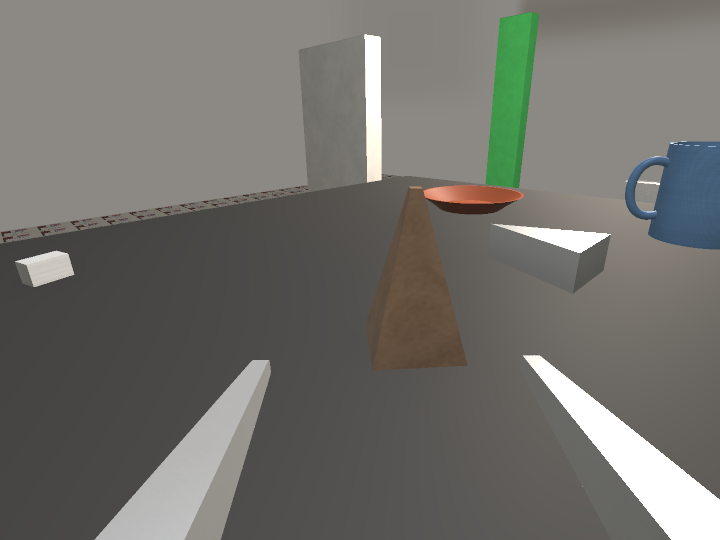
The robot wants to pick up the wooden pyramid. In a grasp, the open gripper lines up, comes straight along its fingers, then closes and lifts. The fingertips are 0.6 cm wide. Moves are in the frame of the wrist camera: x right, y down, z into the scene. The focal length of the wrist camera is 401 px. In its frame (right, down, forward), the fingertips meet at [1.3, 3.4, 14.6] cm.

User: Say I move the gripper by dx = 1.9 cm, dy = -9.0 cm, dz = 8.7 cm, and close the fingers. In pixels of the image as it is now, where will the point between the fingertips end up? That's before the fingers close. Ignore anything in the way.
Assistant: [414, 172]

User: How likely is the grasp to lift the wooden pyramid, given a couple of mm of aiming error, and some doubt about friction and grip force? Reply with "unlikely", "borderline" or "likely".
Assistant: unlikely
